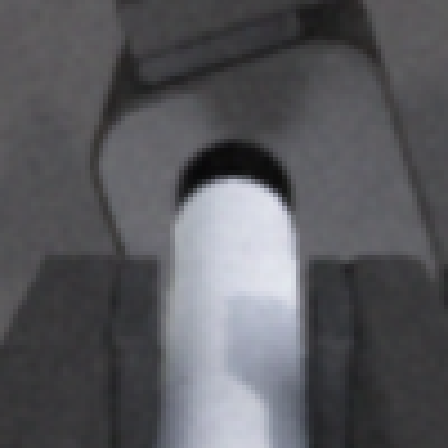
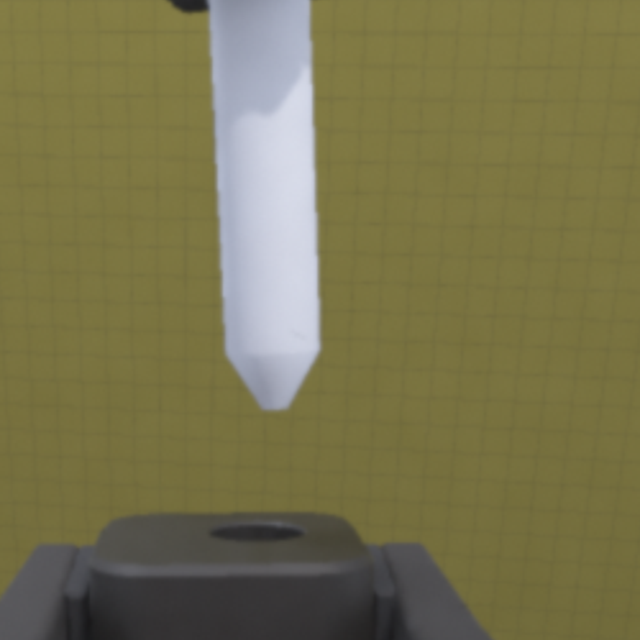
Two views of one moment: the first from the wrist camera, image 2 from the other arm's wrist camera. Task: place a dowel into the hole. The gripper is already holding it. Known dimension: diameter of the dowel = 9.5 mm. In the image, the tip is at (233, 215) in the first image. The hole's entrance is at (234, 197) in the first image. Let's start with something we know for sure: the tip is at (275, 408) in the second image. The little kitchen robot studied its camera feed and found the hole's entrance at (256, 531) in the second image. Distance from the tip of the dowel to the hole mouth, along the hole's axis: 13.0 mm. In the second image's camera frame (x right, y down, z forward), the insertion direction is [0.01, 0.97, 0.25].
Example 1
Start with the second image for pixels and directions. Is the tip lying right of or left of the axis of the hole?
Right
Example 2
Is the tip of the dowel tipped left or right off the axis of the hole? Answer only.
Right
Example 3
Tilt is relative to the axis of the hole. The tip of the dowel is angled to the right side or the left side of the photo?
It is angled to the right side.
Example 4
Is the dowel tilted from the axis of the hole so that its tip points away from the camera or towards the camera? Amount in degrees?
Towards, 0.4°
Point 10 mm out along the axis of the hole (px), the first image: (233, 228)
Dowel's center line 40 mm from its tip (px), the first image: (232, 402)
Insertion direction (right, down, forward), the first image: [0.01, -0.31, 0.95]
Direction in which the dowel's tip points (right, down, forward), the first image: [0.01, -0.35, 0.94]
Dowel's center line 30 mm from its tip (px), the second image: (262, 96)
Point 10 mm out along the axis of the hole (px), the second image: (256, 436)
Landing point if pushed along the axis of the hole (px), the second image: (274, 532)
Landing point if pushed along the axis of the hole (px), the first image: (234, 176)
